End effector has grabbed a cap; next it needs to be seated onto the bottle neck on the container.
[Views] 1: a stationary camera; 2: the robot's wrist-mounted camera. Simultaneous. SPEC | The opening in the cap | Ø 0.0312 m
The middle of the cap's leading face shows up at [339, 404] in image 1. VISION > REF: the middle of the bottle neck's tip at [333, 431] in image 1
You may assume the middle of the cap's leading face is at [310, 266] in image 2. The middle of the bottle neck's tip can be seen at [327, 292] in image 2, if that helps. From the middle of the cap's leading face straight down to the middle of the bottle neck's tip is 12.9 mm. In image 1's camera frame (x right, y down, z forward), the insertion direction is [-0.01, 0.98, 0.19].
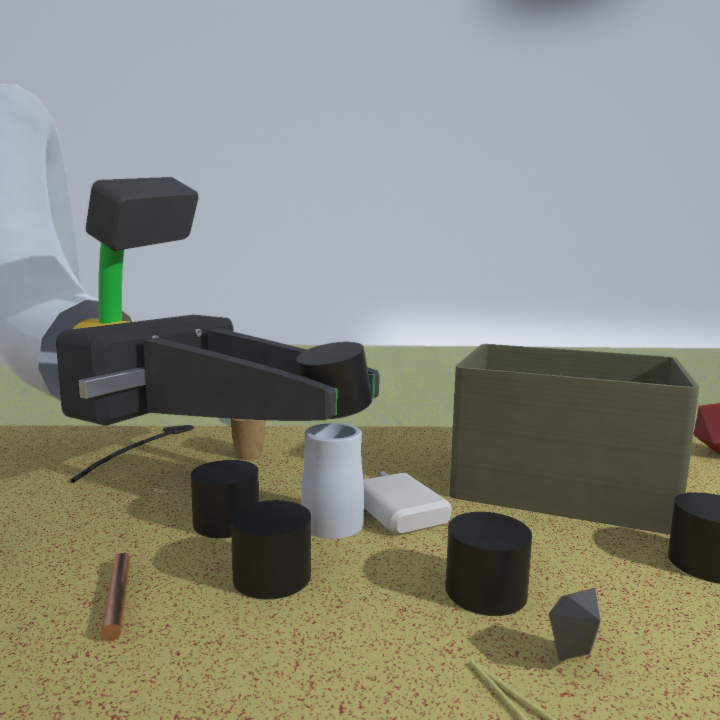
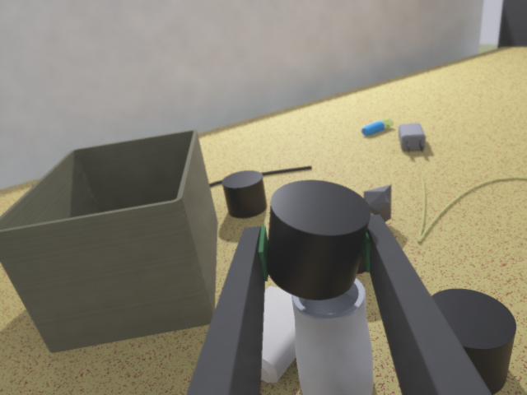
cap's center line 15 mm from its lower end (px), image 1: [334, 378]
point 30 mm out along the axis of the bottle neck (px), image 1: [333, 374]
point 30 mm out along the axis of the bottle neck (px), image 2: [322, 228]
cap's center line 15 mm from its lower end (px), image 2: [315, 236]
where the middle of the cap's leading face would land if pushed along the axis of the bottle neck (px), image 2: [313, 292]
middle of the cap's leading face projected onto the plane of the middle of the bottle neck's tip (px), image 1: [339, 428]
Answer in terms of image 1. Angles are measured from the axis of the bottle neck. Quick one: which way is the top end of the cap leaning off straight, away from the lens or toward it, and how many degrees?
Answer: Toward the lens, 7°
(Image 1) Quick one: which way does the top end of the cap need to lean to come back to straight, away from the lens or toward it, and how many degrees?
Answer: Away from the lens, 7°
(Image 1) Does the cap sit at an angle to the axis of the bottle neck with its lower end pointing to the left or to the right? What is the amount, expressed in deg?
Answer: 10° right
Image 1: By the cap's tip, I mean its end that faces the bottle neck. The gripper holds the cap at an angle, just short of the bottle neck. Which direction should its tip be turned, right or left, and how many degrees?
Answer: Left, 10 degrees
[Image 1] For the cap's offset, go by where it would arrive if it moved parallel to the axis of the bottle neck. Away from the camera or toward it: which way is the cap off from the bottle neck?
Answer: away
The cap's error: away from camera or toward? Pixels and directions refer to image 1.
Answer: Away from the camera.
